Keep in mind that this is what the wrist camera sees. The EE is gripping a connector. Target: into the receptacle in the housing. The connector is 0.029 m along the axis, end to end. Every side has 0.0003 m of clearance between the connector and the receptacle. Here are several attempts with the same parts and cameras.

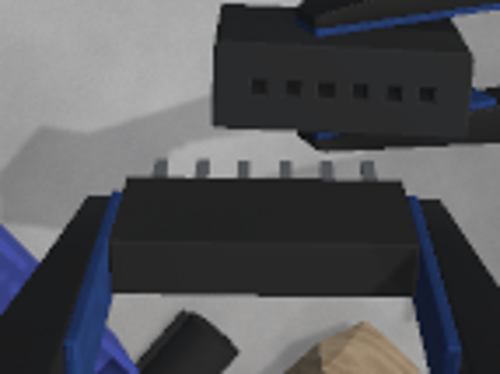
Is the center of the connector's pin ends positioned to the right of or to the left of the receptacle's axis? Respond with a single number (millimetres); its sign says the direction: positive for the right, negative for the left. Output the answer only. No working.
-11.4
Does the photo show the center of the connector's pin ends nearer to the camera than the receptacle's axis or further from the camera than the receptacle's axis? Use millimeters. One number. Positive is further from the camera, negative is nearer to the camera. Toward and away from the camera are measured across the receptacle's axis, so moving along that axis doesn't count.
-1.8
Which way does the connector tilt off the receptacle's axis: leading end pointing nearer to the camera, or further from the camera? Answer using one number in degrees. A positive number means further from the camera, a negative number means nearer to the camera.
0
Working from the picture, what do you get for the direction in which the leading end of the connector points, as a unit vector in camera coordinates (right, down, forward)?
[0.03, -0.32, 0.95]

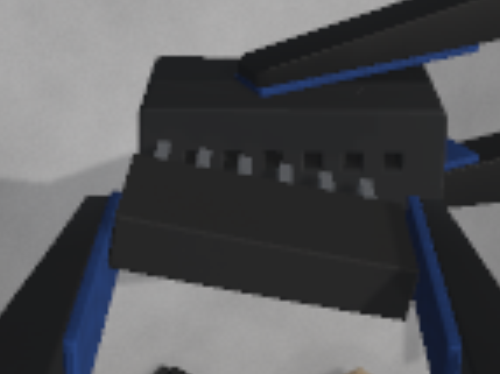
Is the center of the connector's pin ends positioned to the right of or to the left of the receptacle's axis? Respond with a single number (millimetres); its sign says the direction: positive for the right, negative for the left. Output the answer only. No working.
-3.5
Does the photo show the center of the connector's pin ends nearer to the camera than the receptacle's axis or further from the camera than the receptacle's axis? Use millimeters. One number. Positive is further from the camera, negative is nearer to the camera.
-0.9
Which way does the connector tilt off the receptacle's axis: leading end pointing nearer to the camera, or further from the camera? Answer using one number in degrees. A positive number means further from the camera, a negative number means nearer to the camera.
0
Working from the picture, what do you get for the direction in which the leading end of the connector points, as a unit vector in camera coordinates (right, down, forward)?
[0.03, -0.32, 0.95]

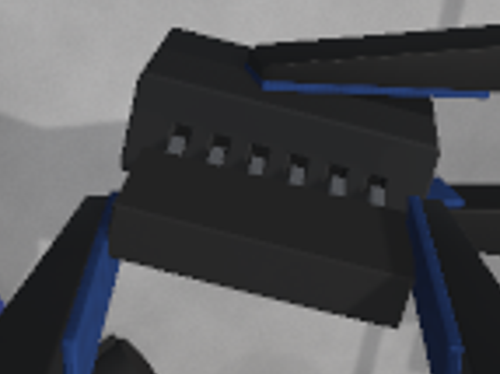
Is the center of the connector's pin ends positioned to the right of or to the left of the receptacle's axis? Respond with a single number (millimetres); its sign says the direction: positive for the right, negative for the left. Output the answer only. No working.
0.2
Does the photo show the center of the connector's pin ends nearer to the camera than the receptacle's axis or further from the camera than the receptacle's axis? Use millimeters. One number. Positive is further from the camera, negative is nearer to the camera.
0.0
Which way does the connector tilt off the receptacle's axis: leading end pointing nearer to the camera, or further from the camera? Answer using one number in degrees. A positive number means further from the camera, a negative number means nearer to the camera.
0
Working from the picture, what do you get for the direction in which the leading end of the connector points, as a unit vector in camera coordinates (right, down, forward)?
[0.11, -0.30, 0.95]

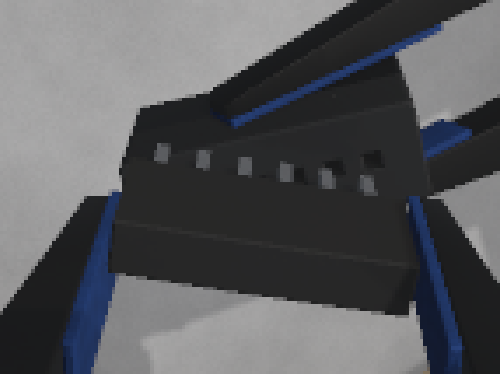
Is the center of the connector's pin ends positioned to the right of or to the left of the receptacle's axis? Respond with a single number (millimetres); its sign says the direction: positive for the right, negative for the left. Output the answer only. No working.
-1.5
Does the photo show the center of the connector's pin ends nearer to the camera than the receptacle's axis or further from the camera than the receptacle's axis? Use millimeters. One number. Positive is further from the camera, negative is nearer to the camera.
-4.5
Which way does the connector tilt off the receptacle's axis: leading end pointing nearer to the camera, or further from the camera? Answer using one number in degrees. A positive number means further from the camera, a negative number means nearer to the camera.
0
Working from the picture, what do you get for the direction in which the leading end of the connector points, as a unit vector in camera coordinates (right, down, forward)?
[0.03, -0.32, 0.95]
